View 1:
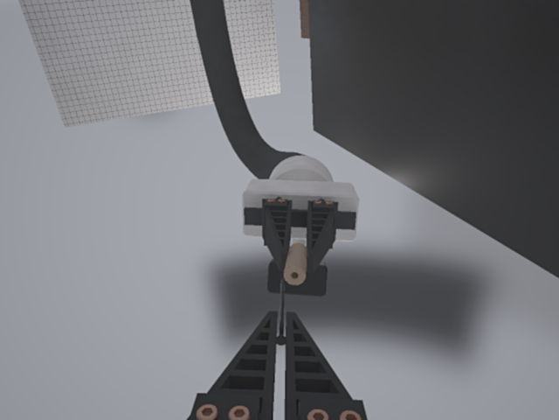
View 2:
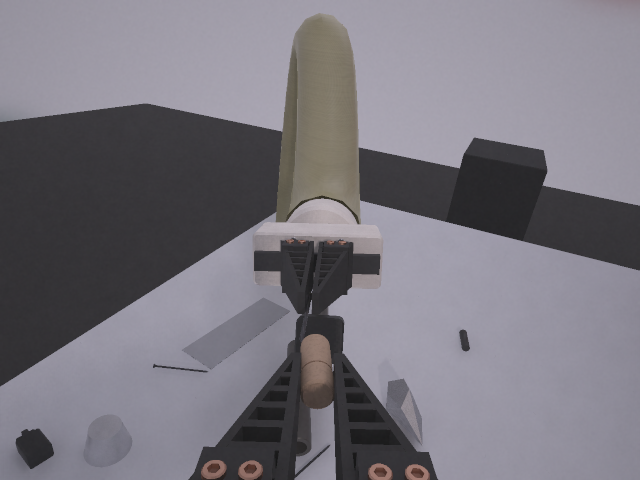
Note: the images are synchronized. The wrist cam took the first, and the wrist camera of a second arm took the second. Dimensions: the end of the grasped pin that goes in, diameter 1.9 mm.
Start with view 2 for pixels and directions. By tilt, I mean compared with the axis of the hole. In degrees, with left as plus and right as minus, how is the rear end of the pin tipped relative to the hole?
-5°

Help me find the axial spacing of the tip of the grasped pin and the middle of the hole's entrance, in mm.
6 mm

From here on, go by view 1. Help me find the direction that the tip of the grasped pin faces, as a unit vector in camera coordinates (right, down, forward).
[0.03, -0.27, 0.96]

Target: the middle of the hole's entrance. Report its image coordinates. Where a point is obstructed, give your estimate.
(294, 275)

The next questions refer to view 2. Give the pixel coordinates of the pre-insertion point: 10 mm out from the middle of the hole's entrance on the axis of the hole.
(314, 335)

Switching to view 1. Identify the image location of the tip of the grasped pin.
(283, 278)

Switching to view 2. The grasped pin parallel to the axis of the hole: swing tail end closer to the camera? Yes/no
yes

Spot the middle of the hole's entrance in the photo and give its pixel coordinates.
(315, 346)

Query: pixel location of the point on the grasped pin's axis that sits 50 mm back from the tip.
(309, 300)

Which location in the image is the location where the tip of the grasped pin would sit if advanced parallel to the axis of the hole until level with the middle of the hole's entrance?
(300, 348)

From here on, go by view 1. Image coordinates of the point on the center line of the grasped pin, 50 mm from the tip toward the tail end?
(281, 331)

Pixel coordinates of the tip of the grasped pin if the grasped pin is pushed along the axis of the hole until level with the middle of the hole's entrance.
(283, 273)

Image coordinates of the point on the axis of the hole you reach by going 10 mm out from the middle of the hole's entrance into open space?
(293, 284)

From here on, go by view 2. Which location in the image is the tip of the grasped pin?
(301, 341)
